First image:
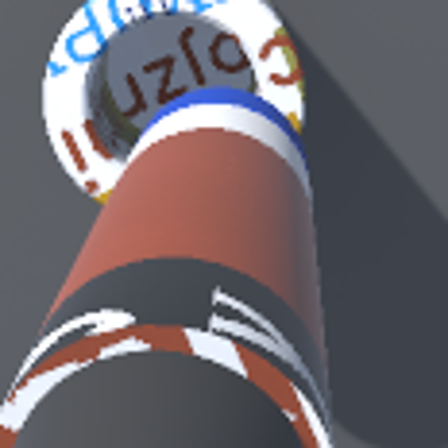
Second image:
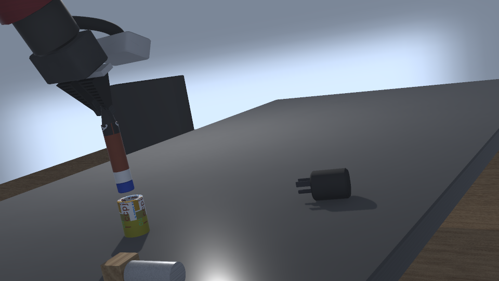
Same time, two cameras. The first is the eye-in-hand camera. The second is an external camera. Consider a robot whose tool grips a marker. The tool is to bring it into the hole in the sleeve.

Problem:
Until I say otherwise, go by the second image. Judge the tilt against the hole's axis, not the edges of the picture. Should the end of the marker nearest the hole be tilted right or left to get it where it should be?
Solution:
left

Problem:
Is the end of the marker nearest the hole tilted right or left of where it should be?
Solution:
right

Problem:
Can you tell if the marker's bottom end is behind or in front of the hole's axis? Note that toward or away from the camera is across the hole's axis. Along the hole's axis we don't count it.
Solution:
In front

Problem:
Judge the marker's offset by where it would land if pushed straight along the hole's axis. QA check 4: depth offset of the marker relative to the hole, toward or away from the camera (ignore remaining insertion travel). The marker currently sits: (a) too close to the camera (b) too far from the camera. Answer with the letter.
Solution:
a

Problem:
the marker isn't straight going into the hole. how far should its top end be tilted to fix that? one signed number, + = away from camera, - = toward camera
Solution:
-2°

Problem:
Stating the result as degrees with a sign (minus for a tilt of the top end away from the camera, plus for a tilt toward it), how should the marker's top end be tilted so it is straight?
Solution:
+2°
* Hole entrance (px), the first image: (174, 100)
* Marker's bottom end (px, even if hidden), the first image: (220, 171)
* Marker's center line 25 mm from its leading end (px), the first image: (209, 230)
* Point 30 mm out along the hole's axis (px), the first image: (166, 150)
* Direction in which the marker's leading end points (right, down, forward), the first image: [0.03, -0.40, 0.92]
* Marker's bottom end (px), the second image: (126, 190)
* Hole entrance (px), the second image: (129, 198)
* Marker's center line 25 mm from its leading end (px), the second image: (121, 169)
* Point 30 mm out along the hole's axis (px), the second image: (124, 173)
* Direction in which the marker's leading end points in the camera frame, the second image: [0.21, 0.97, 0.15]
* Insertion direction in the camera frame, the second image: [0.17, 0.97, 0.18]
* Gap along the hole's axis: 11.5 mm
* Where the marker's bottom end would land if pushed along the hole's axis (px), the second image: (128, 200)
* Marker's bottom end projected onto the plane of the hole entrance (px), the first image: (219, 151)
